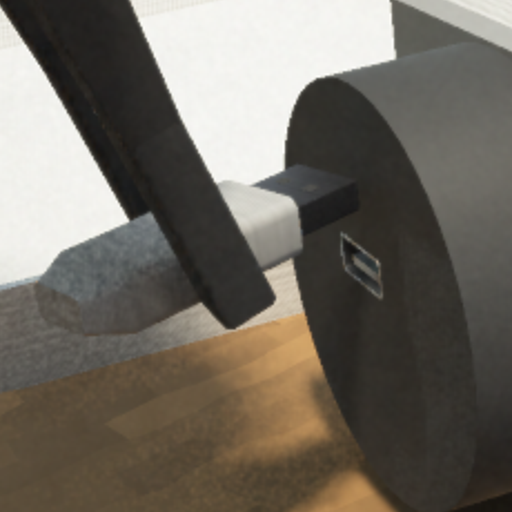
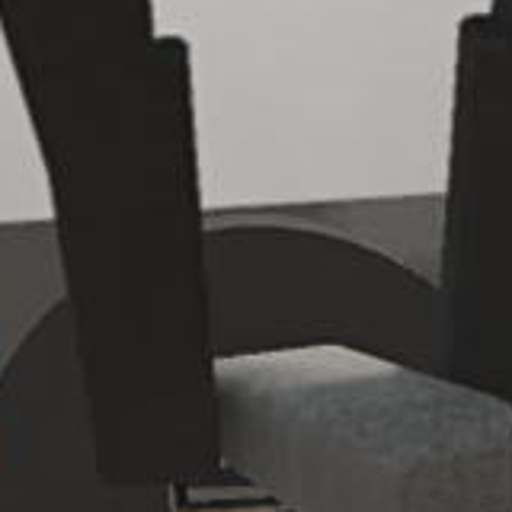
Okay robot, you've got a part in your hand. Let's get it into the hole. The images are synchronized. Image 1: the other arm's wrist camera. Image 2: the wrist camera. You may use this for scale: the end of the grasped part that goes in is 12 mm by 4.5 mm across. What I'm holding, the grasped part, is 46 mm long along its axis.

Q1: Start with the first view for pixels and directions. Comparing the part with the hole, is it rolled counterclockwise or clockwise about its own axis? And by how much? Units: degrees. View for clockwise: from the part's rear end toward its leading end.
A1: 0°

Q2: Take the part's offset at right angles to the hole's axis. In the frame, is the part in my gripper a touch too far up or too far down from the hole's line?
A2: up

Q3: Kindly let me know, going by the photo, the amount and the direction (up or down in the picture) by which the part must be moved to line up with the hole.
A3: Down, 11.8 mm

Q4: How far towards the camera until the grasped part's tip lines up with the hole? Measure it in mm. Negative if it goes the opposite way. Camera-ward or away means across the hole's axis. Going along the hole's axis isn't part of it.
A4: -5.7

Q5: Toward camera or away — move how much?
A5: 5.7 mm away from the camera.

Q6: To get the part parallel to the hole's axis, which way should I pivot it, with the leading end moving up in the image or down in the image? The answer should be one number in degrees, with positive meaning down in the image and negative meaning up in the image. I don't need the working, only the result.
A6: 8

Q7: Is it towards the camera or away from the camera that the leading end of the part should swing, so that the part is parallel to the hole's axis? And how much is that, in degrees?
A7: 19° towards

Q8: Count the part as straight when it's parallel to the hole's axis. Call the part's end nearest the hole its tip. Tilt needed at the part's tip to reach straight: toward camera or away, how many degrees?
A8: Toward, 19°

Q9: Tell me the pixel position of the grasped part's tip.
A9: (329, 186)

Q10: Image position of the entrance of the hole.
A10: (361, 265)

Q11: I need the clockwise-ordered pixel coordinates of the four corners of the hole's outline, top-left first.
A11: (341, 234), (378, 263), (381, 297), (345, 267)

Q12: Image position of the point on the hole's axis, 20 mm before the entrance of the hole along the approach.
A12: (229, 301)

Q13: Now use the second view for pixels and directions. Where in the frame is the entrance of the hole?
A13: (230, 487)

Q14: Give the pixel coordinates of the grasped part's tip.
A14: (227, 375)

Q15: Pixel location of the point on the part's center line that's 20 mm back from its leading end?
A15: (306, 413)

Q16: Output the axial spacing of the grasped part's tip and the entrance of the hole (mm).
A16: 3.6

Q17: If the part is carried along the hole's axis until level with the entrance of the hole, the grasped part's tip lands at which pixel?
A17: (227, 368)

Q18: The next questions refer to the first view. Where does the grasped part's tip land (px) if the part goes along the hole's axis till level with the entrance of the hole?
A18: (353, 179)
